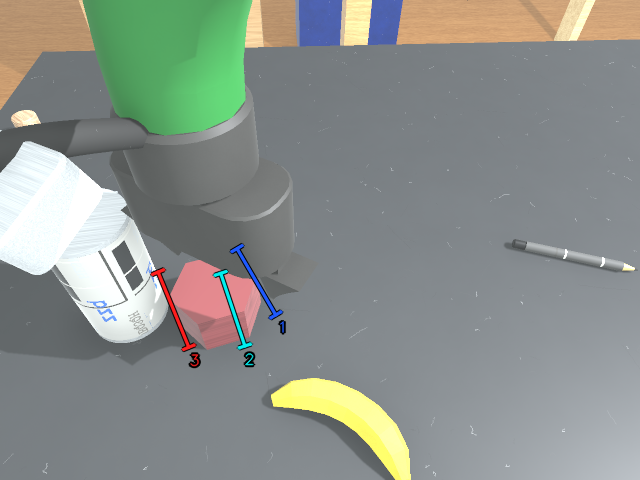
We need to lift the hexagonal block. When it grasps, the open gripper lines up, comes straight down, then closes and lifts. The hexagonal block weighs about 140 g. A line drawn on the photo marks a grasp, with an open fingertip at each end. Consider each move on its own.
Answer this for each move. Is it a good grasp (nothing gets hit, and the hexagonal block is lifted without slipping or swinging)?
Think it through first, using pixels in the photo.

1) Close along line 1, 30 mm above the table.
Open fingertips: (237, 248) and (275, 314)
Way in: clear.
The fingers overlap it by 13 mm from their tips.
They only catch its edge, so the first finger pushes it aside.
Answer: No.

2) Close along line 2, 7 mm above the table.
Open fingertips: (220, 273) and (244, 345)
Way in: clear.
The fingers overlap it by 36 mm from their tips.
Width at the pads: 66 mm
Once gripped, the pads press on it head-on.
Weight: about 140 g
Center of mass: (217, 300), 10 mm horizontally from the middle of where it's gripped
The pads can hold that.
Answer: Yes.
